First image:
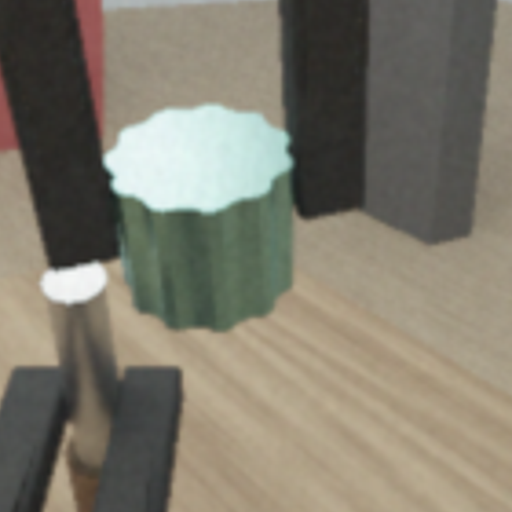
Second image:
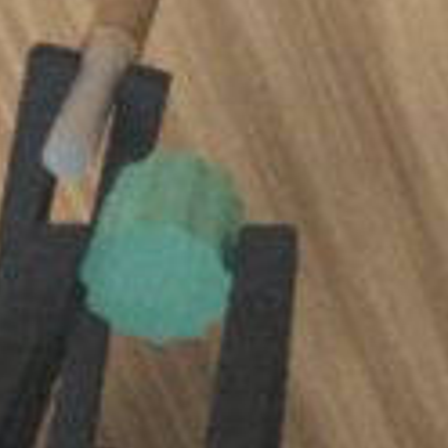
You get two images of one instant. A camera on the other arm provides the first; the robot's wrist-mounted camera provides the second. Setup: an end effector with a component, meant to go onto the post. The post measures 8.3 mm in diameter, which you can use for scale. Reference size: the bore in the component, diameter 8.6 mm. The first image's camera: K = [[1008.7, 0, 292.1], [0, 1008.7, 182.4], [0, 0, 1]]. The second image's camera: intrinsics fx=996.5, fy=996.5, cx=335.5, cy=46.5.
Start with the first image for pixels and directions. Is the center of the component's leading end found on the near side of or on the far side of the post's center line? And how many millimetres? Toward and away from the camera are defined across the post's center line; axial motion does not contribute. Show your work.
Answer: The first image: leading end at (210, 273), post at (73, 279)
The second image: leading end at (176, 208), post at (68, 158)
Let g be the gap along the axis, d the offset away from the first image's camera, and s the offset to the right in the first image
s ≈ 18.0 mm
In the first image it looks -2.5 mm out along the axis: 0.76 g + 0.65 d - 0.06 s = -2.5
In the second image it looks 1.9 mm out along the axis: 0.6 g - 0.75 d - 0.27 s = 1.9
Solving: g = 3.5 mm, d = -6.2 mm
=> 6.2 mm to the near side
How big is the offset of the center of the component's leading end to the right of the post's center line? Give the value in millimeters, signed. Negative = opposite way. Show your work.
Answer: Leading end at (210, 273), post at (73, 279)
Gap along the axis ≈ 3.5 mm
Pushed straight on, it lands at (211, 293)
Its miss has a component of 135.3 px right
Scale that way ≈ 7.52 px/mm
Offset = 135.3 / 7.52 = 18.0 mm
=> 18.0
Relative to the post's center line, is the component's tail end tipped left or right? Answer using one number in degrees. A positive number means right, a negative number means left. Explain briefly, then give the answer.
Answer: Leading end at (210, 273)
10 mm back along its center line: (204, 213)
If it were straight, that would be at (206, 214)
The difference has a component of 1.5 px left
At about 7.97 px/mm, that's 1.5 / 7.97 = 0.2 mm
Its tail end leans asin(0.2 / 10) = 1° that way, so its leading end points right
=> -1
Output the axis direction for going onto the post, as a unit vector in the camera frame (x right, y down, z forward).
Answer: [0.00, 0.80, 0.60]
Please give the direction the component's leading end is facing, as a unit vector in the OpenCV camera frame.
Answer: [0.02, 0.81, 0.58]
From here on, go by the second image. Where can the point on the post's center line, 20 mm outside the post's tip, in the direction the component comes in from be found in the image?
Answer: (37, 236)
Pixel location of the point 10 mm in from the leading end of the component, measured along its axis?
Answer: (166, 247)
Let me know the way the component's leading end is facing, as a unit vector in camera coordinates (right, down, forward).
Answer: [0.01, -0.45, 0.89]
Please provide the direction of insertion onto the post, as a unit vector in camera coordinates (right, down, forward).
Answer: [-0.01, -0.47, 0.88]
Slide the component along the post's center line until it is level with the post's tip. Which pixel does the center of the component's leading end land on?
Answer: (179, 195)
